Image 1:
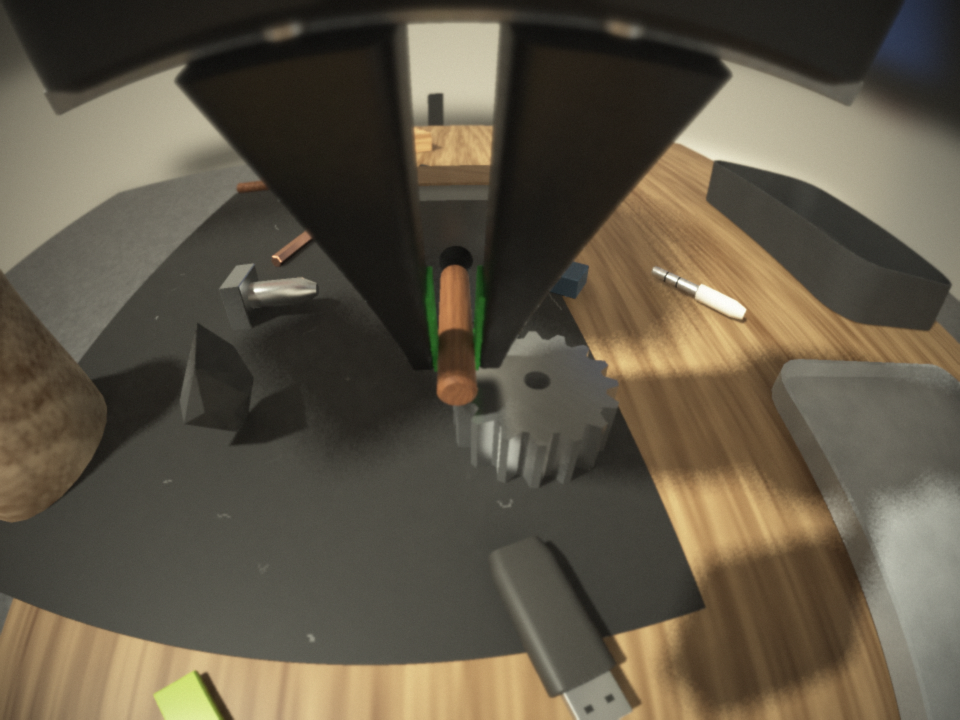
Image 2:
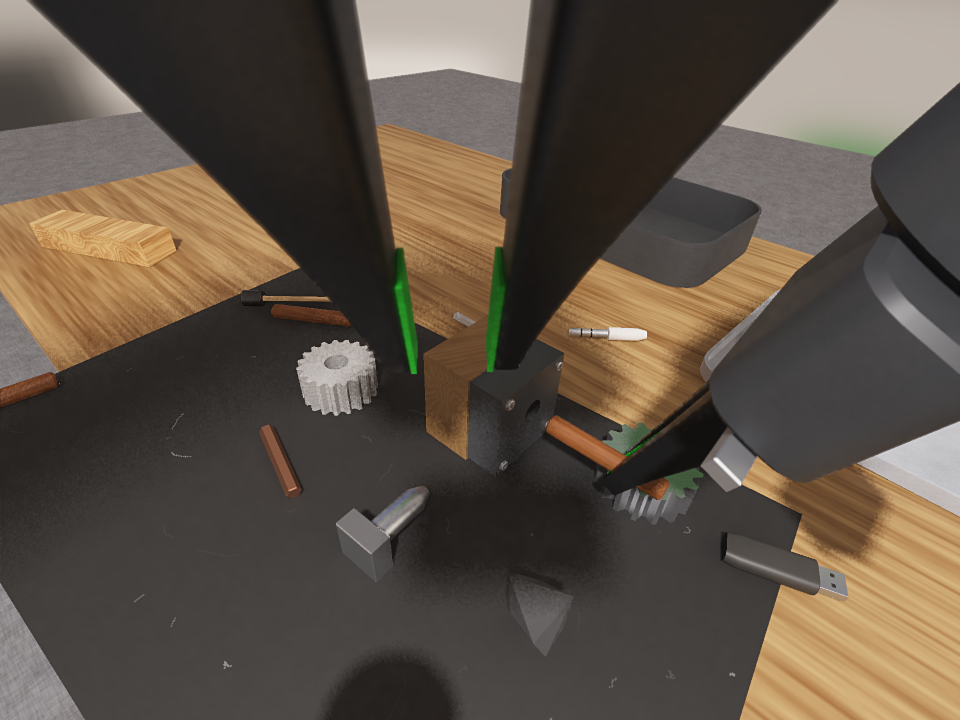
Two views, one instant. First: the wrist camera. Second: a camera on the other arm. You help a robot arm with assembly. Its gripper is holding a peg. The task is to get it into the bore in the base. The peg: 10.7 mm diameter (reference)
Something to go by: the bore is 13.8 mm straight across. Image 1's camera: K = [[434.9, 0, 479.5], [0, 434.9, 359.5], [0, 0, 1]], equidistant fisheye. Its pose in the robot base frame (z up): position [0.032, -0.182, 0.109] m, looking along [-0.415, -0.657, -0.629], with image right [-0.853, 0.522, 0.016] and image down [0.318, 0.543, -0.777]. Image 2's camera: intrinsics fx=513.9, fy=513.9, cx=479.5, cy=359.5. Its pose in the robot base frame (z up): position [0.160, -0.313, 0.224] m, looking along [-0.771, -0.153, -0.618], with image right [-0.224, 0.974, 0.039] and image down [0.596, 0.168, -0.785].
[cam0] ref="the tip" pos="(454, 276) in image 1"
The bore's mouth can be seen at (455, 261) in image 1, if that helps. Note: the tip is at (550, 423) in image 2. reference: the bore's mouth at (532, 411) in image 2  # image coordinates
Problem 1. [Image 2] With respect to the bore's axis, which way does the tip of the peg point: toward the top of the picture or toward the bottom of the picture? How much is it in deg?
0°
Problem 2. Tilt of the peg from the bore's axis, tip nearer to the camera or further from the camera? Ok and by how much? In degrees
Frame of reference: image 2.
0°
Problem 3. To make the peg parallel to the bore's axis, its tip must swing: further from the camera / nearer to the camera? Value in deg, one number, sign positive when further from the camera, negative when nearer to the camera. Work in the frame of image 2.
0
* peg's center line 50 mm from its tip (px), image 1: (456, 358)
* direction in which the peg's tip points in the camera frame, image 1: [-0.06, -0.63, 0.78]
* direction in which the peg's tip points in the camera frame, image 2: [-0.75, -0.43, 0.50]
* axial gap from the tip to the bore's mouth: 0.0122 m
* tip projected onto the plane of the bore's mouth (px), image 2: (531, 412)
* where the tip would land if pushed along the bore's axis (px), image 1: (454, 262)
